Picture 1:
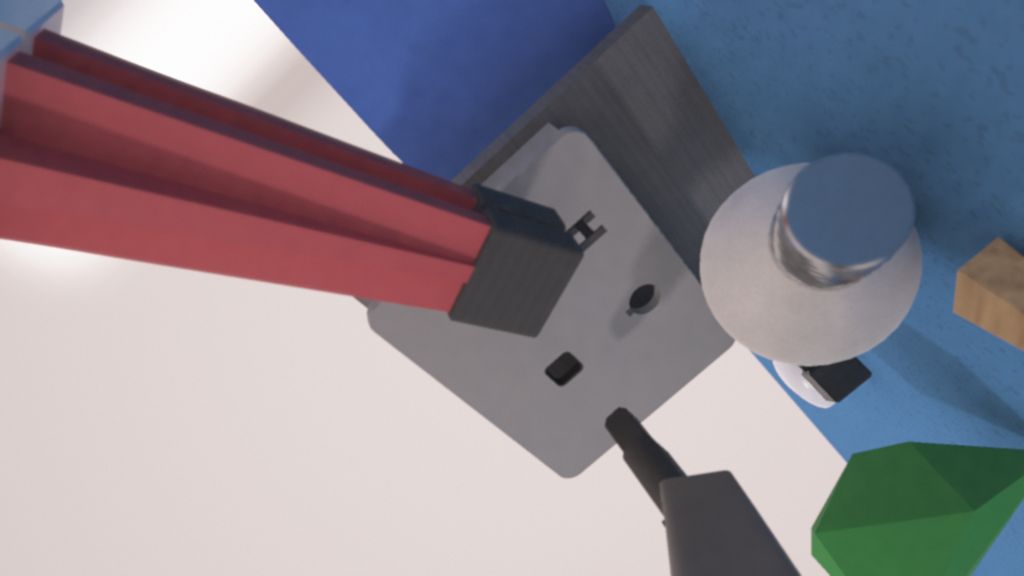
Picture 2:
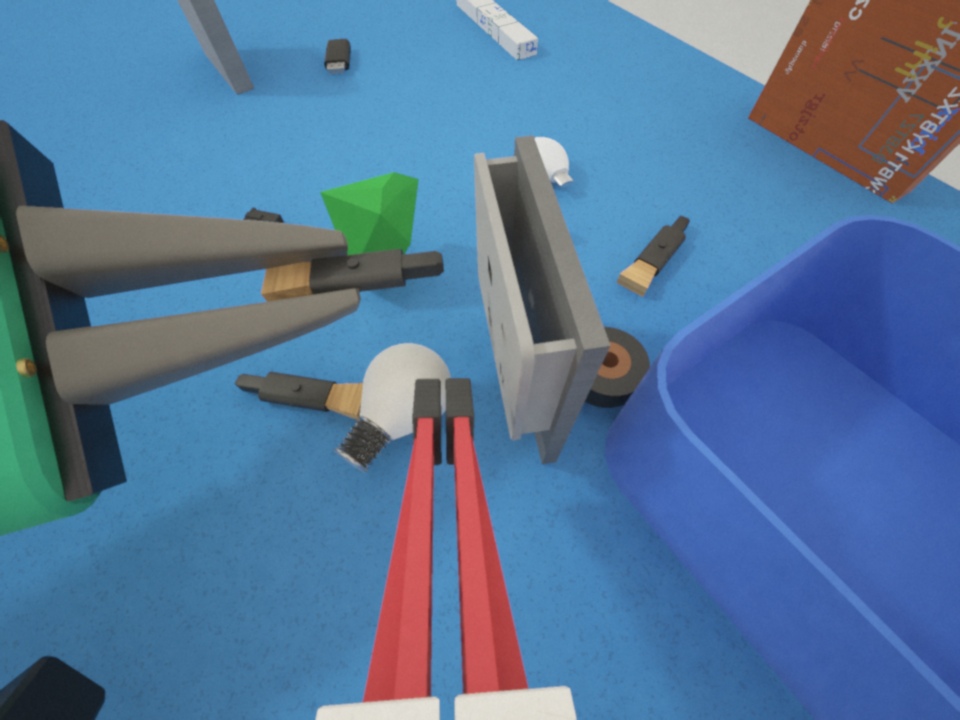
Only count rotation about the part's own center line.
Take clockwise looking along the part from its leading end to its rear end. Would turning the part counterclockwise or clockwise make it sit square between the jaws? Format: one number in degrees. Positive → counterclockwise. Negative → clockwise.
29
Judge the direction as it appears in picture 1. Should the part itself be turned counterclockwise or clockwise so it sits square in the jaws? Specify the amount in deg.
clockwise, 29°
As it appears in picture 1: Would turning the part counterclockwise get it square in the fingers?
no
